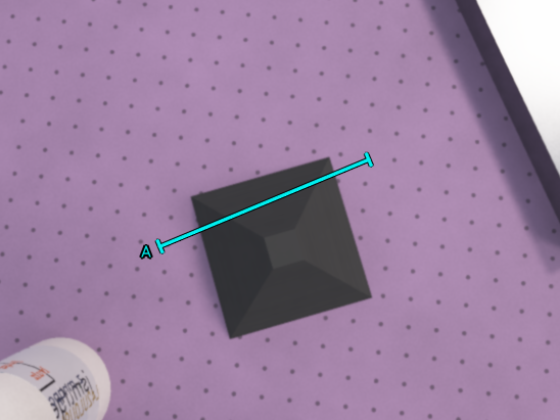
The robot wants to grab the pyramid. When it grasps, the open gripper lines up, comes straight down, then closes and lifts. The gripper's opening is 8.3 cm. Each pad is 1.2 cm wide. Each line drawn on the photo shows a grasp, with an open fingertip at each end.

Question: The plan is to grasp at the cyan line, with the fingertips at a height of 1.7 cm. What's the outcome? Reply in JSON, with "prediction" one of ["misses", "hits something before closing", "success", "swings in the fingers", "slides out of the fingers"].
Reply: {"prediction": "slides out of the fingers"}
